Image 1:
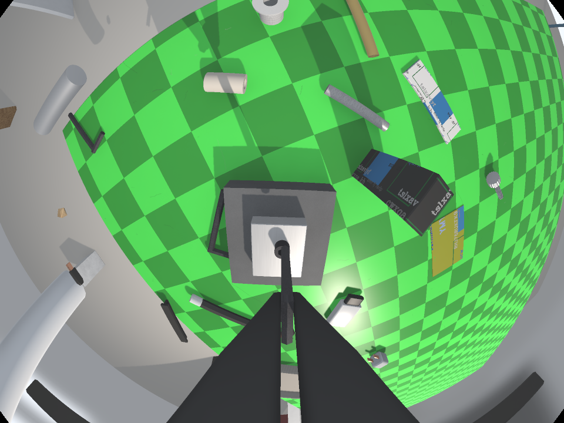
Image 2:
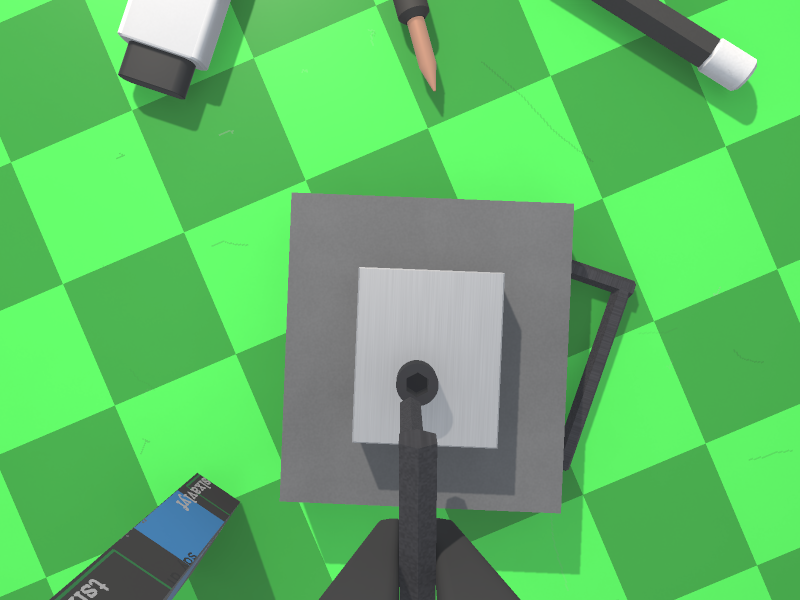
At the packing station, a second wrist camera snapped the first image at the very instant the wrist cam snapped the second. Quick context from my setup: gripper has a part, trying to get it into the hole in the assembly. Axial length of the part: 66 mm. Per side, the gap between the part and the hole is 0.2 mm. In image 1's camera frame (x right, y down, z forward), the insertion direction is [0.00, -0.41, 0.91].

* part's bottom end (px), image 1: [284, 249]
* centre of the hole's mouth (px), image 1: [282, 252]
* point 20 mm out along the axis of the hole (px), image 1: [282, 270]
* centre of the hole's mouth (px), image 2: [417, 384]
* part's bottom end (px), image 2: [410, 407]
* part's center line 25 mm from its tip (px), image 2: [412, 454]
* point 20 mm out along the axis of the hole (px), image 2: [419, 398]
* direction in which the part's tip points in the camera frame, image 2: [0.00, -0.21, 0.98]
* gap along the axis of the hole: 3.3 mm
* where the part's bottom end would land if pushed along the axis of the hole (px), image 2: [410, 405]
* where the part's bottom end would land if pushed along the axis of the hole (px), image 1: [284, 246]
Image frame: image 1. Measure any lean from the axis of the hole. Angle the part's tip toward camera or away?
toward
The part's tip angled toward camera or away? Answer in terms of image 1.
away
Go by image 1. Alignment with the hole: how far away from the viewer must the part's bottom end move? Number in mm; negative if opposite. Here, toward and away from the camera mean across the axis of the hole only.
5.1
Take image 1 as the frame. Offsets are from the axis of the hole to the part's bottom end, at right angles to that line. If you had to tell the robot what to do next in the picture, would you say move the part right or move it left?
I'd say move it left.
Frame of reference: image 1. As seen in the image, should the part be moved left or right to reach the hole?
Left
